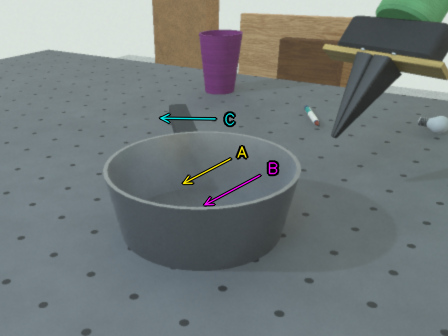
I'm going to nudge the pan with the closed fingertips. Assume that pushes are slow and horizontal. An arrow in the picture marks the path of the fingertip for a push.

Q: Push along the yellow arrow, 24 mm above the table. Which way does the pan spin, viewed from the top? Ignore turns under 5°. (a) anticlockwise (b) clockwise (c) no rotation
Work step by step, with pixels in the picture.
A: The push goes from [230, 158] to [183, 183].
In the picture, it goes mostly left.
The center of mass is at [199, 200].
The push's line passes above the center of mass.
Pushing left, above the center of mass, turns it counterclockwise.
Answer: a
